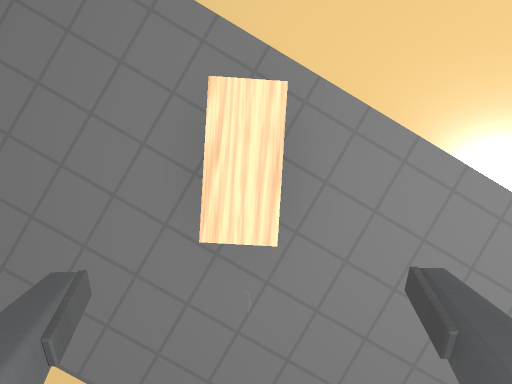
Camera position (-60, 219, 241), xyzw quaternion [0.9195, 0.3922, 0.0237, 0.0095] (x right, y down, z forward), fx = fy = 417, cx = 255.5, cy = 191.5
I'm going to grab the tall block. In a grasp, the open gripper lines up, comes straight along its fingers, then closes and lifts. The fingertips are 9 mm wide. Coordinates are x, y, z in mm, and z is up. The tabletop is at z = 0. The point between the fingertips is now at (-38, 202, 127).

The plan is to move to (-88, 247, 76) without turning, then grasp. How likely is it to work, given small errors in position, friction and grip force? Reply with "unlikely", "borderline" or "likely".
borderline

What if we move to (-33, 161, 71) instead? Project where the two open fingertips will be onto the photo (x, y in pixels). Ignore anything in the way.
(77, 324) and (290, 321)

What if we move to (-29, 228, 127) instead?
(183, 238) and (495, 235)

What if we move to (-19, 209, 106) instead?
(173, 292) and (437, 288)
